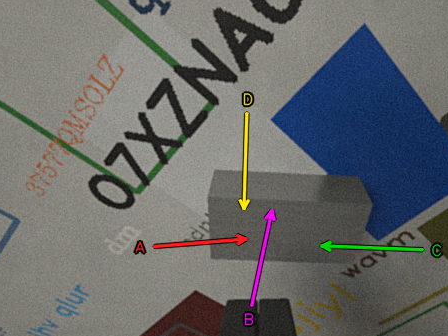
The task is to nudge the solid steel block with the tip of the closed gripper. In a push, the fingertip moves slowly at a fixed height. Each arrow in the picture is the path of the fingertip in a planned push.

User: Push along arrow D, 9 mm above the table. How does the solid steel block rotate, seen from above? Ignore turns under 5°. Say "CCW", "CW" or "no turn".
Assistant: CCW
